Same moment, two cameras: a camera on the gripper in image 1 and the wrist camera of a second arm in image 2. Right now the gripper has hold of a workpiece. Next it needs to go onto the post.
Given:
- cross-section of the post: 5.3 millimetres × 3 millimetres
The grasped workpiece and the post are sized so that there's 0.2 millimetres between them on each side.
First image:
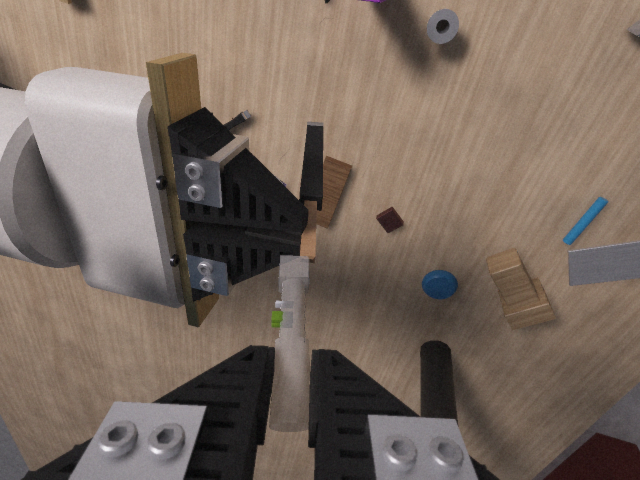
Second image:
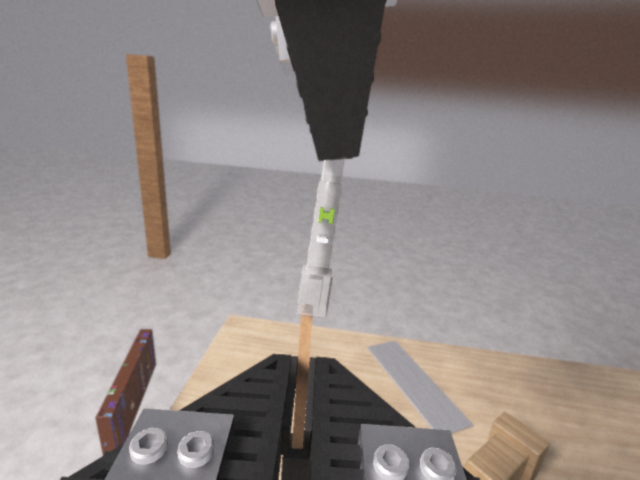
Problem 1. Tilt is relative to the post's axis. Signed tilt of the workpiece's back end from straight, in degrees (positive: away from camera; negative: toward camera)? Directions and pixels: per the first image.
+4°
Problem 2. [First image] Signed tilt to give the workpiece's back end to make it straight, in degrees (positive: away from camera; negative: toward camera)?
-4°
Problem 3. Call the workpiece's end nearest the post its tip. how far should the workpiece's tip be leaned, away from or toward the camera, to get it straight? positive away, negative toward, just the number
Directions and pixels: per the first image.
+4°
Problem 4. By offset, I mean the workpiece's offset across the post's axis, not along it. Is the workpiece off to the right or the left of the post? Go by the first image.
It's off to the left.
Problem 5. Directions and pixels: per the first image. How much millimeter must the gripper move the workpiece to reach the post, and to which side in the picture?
4 mm to the right
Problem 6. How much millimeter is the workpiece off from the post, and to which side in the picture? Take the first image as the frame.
4 mm to the left
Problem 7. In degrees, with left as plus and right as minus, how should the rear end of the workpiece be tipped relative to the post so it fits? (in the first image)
+3°
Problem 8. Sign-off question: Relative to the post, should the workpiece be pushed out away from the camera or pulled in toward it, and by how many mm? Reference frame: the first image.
In toward the camera, 1 mm
